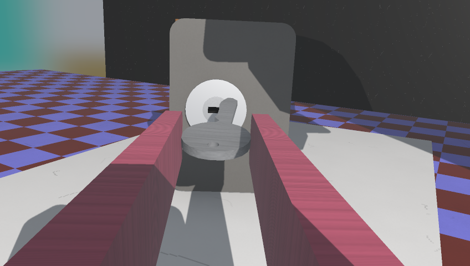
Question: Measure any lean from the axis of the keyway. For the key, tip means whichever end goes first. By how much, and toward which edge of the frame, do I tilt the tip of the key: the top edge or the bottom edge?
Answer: 10.2° toward the bottom edge
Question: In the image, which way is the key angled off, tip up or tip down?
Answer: Tip up
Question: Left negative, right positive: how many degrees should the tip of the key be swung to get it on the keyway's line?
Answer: -8.4°
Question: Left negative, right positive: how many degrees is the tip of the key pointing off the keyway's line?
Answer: 8.4°
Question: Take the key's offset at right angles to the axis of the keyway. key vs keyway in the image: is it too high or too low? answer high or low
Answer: high
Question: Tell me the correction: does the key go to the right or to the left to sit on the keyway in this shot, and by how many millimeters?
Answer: To the left, 6.6 millimeters
